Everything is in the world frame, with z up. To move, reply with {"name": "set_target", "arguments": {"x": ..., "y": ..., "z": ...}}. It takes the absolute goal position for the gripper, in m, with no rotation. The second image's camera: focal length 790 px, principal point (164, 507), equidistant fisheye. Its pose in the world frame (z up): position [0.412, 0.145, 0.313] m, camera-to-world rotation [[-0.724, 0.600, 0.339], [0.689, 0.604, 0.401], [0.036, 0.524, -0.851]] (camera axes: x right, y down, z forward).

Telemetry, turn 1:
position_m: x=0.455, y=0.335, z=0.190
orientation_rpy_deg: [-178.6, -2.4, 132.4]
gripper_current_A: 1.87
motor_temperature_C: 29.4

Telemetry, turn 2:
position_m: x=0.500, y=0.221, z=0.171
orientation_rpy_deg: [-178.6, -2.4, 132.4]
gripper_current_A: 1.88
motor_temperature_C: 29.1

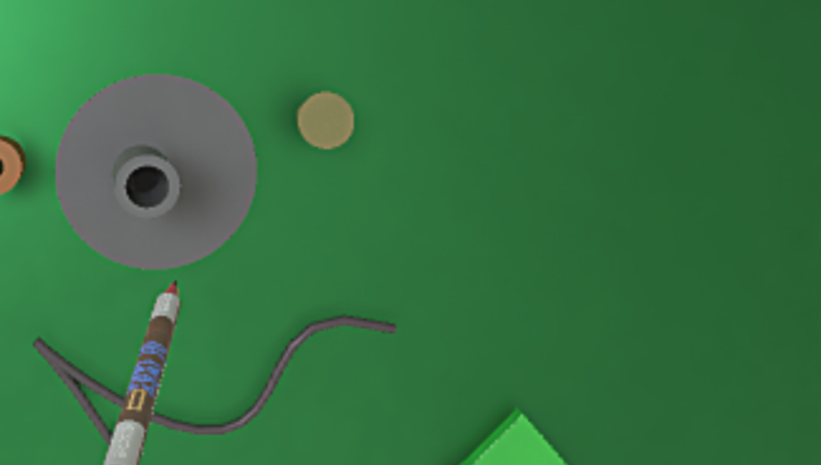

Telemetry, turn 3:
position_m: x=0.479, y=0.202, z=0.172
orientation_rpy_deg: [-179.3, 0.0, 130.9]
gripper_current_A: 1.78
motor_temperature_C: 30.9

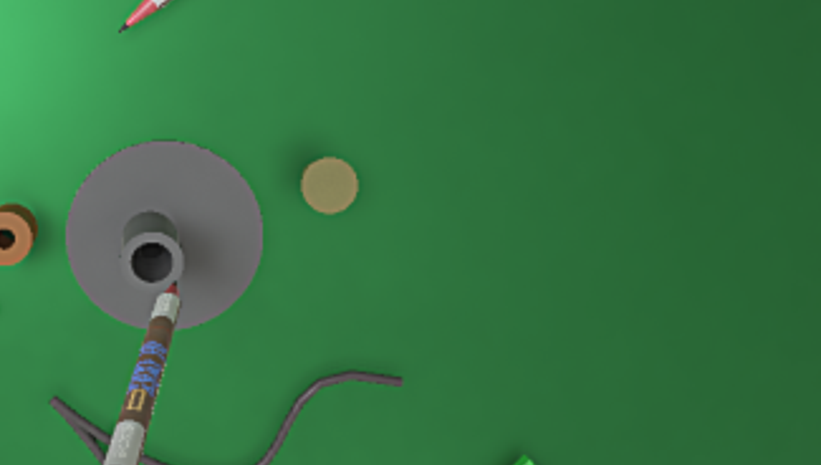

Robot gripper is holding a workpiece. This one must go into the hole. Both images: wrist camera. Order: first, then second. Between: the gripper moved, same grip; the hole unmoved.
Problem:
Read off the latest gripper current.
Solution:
1.78 A

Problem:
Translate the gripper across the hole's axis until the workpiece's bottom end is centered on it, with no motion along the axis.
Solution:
{"name": "set_target", "arguments": {"x": 0.482, "y": 0.194, "z": 0.172}}

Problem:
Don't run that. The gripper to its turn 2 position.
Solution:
{"name": "set_target", "arguments": {"x": 0.500, "y": 0.221, "z": 0.171}}
